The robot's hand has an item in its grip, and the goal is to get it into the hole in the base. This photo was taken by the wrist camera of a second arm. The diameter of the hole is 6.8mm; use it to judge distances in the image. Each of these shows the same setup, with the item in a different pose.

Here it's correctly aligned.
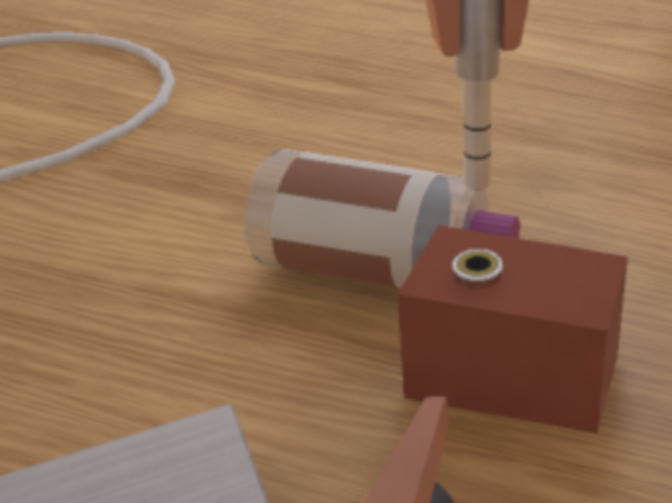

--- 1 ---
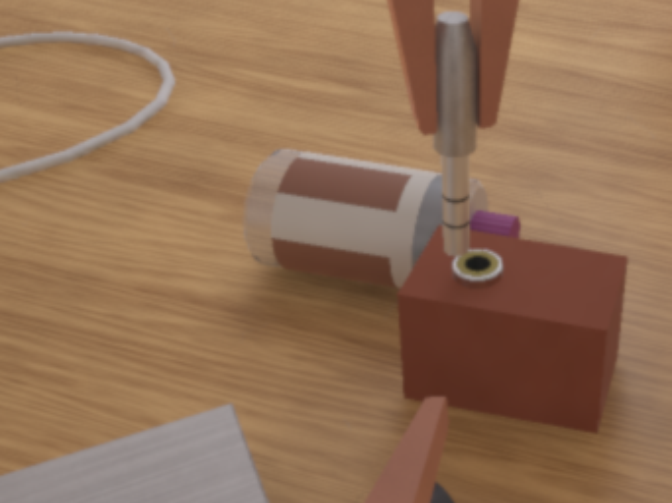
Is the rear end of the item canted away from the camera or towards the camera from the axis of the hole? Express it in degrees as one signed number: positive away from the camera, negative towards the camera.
0.0
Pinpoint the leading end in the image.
(457, 251)
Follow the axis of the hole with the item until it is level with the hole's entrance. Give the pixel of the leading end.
(457, 267)

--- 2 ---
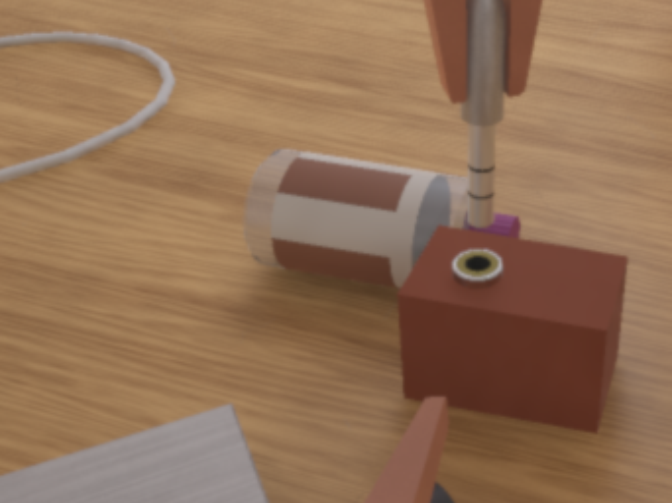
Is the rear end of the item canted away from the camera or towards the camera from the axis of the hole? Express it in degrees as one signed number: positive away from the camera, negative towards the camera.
0.2
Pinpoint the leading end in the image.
(480, 223)
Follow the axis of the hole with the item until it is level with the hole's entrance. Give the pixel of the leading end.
(480, 259)

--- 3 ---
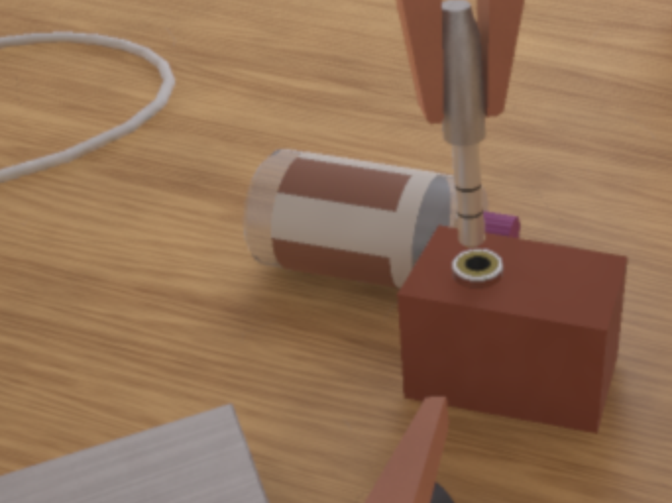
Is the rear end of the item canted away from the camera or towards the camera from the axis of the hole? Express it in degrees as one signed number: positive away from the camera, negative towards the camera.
0.8
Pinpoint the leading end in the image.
(472, 242)
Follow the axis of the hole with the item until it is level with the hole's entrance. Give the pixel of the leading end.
(472, 264)
